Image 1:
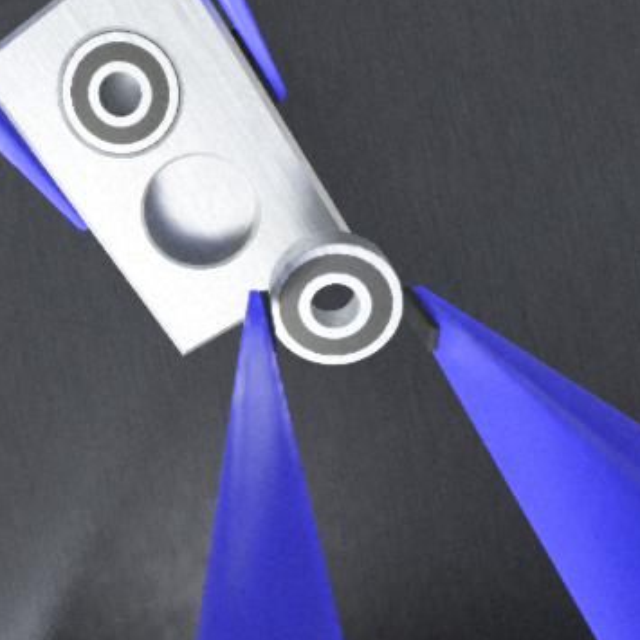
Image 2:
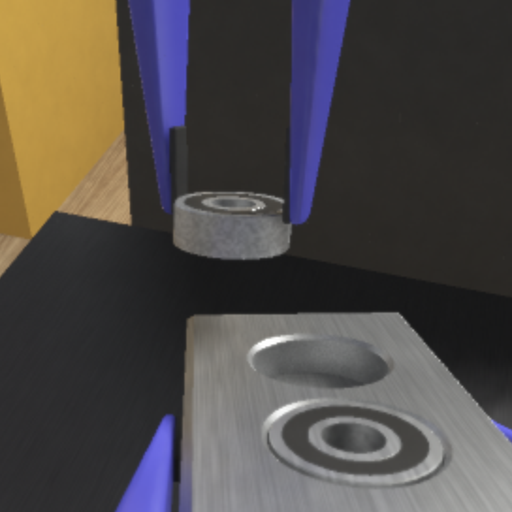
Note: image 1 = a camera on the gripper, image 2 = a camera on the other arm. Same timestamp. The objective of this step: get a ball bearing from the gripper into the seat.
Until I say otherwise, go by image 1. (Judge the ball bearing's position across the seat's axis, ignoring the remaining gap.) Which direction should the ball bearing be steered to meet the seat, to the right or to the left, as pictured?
It should be steered to the left.

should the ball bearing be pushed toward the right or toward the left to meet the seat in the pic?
toward the left

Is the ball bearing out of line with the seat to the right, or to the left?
right

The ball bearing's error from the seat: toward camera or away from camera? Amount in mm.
Away from camera, 20.6 mm.

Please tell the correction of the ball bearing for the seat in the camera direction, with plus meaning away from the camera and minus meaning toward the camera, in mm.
-20.6 mm

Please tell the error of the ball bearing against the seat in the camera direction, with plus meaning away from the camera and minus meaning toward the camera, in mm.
+20.6 mm

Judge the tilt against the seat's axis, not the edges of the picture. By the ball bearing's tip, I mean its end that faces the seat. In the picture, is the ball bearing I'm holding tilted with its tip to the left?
No

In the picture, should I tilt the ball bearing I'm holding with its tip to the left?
Yes
